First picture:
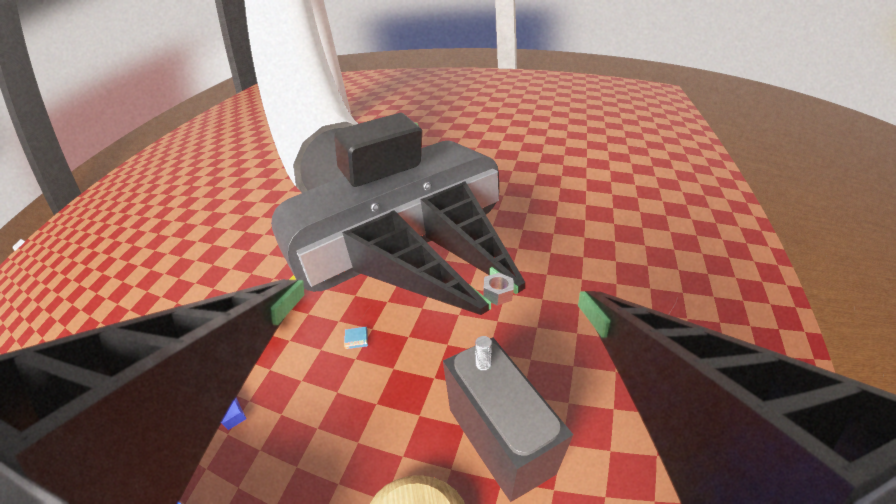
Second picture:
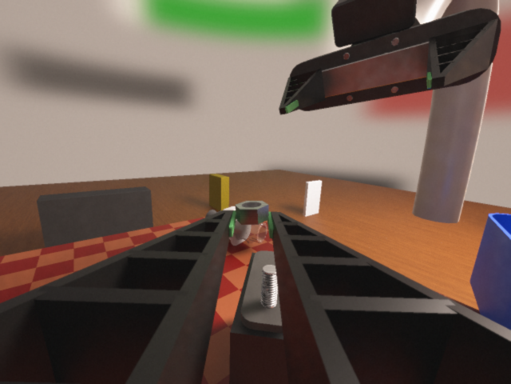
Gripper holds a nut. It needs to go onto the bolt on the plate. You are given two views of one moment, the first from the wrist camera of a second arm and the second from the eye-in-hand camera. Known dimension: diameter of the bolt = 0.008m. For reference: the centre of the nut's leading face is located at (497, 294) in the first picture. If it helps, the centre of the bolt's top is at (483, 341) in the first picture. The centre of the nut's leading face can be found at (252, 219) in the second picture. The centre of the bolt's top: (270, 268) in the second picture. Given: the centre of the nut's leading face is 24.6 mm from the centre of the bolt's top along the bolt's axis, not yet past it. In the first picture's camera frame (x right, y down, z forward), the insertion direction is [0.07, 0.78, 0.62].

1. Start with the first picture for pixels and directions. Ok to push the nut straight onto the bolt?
Not yet. Swing the nut's rear end 4 deg left and 3 deg toward the camera, pivoting on its leading end. Move the nut 6.5 mm left and 7.0 mm toward the camera. Then guide it straight on.
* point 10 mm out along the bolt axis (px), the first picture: (483, 328)
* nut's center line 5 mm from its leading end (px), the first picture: (498, 286)
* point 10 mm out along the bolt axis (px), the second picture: (271, 249)
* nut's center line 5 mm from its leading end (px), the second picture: (251, 208)
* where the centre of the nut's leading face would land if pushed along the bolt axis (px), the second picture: (250, 269)
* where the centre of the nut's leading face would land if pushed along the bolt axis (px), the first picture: (497, 330)
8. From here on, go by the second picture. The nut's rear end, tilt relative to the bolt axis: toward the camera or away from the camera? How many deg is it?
0 deg
